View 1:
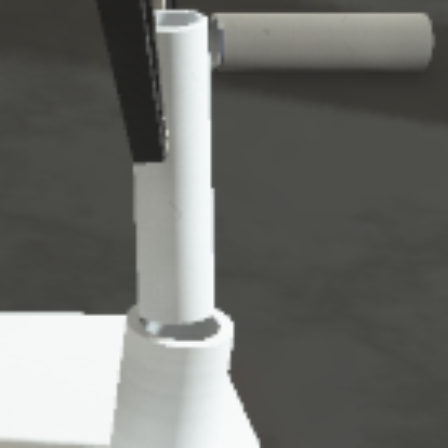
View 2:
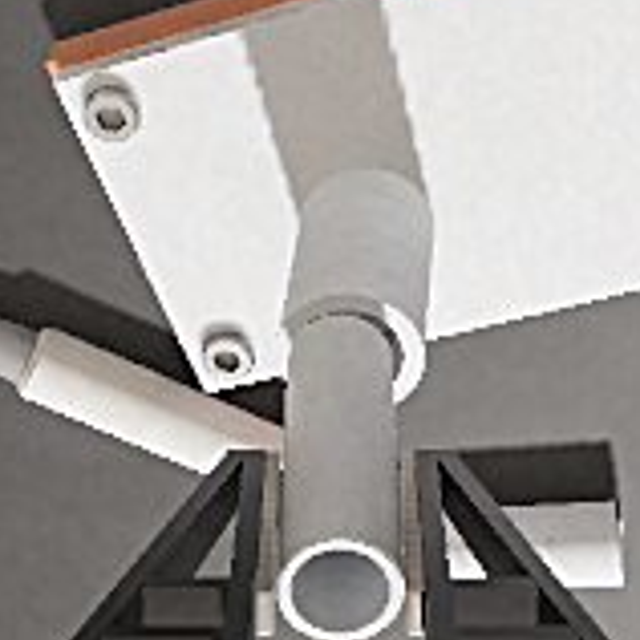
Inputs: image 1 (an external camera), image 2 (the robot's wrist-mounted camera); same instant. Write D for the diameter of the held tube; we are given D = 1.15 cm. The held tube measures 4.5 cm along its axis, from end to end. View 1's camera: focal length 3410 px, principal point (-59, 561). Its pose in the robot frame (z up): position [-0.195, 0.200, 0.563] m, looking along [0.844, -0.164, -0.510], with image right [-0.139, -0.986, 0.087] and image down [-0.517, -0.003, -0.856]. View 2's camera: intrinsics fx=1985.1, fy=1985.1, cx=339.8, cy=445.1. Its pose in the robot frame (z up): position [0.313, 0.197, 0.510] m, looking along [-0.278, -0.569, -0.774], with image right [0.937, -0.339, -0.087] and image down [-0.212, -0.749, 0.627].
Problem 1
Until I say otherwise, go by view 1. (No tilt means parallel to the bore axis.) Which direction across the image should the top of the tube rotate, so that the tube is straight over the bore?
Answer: Right

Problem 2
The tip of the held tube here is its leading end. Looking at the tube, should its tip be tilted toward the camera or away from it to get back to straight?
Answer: away

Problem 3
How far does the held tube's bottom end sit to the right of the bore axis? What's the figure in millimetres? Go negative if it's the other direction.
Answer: -1

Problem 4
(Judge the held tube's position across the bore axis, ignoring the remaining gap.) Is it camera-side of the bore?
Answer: Yes.
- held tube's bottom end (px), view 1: (176, 311)
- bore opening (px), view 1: (180, 322)
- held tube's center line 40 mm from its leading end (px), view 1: (169, 53)
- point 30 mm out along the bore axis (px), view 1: (205, 141)
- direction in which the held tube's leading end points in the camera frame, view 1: [0.06, 0.91, 0.41]
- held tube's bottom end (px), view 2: (340, 362)
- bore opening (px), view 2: (349, 355)
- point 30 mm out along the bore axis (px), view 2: (324, 534)
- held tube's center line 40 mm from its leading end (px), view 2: (340, 560)
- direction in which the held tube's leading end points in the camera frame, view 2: [0.00, -0.50, 0.87]
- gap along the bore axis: 2 mm
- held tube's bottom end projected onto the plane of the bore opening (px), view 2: (342, 349)
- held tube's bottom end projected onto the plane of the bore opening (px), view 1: (174, 324)

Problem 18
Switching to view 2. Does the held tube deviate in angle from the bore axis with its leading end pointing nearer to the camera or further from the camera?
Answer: further

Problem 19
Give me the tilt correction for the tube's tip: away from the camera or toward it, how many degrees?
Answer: Toward the camera, 10°

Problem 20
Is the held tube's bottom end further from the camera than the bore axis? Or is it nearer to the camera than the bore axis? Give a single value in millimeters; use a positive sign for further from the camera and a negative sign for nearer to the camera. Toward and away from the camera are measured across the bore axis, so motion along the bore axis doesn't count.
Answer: -1
